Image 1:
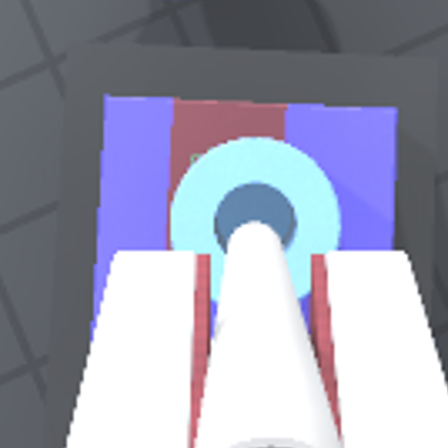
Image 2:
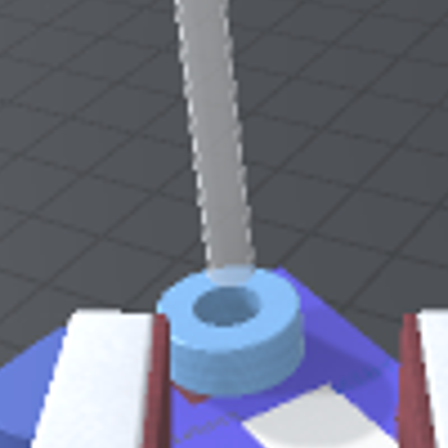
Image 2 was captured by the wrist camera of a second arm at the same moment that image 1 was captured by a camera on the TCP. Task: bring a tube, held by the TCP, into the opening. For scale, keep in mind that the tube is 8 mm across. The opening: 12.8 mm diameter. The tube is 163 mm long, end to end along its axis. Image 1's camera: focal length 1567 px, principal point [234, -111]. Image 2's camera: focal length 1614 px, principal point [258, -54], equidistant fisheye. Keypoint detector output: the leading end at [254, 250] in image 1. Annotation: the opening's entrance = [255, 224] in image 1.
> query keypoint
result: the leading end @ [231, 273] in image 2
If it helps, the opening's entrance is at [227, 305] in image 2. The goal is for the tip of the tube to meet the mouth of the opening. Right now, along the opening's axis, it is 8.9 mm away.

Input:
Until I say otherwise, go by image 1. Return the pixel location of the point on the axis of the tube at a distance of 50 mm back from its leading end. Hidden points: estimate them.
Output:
[257, 283]
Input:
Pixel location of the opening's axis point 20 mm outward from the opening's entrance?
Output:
[256, 232]
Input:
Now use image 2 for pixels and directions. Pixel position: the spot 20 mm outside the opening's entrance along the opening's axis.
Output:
[216, 213]
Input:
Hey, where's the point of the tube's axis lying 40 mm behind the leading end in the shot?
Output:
[208, 75]
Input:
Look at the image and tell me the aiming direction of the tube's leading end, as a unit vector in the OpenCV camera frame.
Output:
[0.09, 0.92, 0.39]
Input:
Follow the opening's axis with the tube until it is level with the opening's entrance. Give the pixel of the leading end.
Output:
[236, 314]
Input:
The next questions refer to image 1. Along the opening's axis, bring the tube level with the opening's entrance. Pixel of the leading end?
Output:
[254, 246]
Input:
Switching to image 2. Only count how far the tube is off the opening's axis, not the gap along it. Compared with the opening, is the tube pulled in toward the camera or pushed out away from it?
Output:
Pulled in
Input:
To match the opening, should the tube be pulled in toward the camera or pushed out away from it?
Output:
Pushed out
